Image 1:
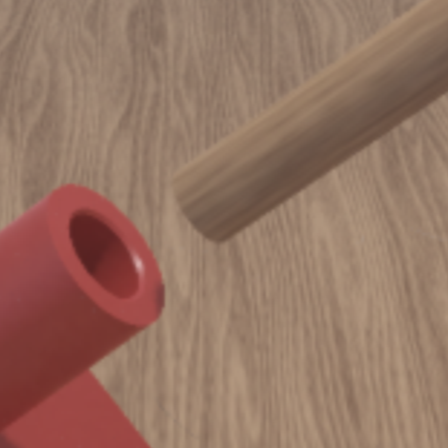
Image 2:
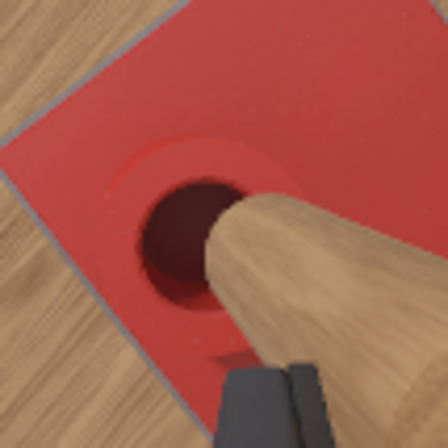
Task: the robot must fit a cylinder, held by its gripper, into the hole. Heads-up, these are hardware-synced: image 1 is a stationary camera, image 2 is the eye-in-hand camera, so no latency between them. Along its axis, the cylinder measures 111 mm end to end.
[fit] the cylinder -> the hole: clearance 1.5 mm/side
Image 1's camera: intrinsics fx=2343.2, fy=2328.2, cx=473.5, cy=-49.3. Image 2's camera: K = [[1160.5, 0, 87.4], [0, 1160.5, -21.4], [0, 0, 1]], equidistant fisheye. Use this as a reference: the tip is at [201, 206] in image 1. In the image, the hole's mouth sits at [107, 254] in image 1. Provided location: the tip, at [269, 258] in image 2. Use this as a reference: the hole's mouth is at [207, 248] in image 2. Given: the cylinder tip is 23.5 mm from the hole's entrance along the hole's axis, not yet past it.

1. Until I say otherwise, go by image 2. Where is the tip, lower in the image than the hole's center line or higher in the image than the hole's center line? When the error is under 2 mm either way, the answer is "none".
none
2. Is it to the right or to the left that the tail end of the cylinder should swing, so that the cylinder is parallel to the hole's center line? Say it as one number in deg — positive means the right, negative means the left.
-2
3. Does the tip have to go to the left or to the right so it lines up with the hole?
Left
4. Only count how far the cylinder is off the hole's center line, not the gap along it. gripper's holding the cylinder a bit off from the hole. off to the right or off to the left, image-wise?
to the right
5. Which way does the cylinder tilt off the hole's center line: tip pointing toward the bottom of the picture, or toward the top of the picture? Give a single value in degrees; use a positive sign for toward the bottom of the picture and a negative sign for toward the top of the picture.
-1
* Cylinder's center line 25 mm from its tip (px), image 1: [282, 150]
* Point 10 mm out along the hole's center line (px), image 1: [138, 231]
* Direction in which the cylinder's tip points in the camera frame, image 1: [-0.79, 0.55, 0.27]
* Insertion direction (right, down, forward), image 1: [-0.77, 0.57, 0.29]
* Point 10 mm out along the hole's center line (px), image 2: [211, 254]
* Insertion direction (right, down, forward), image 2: [0.03, 0.13, 0.99]
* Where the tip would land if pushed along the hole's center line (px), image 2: [252, 243]
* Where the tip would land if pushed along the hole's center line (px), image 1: [128, 258]
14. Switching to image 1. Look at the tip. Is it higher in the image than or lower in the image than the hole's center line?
Lower
